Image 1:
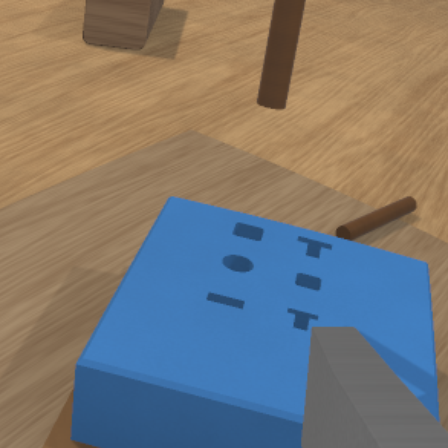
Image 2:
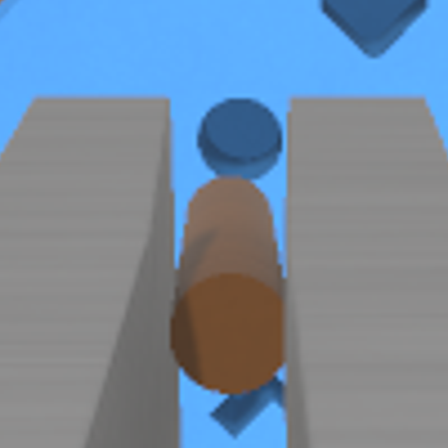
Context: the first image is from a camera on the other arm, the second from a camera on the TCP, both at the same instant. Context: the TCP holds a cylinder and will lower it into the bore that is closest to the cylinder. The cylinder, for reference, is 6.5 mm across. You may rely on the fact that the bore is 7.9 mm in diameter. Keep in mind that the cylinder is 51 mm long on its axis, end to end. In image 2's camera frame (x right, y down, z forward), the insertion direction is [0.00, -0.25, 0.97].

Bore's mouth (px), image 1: (237, 263)
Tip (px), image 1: (270, 105)
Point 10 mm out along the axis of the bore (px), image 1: (245, 228)
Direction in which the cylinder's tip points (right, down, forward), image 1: [-0.12, 0.78, 0.61]
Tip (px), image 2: (229, 219)
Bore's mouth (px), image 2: (240, 140)
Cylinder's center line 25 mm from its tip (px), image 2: (229, 266)
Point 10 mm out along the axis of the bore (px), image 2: (236, 158)
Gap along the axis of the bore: 41.4 mm
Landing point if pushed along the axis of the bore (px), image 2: (245, 132)
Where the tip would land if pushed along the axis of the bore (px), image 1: (237, 261)
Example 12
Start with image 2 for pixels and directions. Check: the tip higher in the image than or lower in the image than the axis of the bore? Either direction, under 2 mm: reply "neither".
neither
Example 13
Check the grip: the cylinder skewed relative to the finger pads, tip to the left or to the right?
Left
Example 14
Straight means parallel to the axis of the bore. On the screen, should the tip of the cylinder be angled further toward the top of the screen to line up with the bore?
Yes
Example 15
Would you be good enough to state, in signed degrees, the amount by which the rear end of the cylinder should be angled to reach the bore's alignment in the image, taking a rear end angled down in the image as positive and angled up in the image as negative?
+4°
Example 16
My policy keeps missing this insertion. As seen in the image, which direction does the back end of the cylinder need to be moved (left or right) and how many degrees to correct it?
Left, 2 degrees
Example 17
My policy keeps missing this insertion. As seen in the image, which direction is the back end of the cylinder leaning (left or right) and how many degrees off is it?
Right, 2 degrees
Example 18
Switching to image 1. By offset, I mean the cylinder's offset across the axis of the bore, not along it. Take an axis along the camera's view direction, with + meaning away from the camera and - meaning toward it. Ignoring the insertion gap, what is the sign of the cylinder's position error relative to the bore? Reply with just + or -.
+
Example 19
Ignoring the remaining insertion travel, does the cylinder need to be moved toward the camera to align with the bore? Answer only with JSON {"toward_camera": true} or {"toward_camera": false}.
{"toward_camera": true}
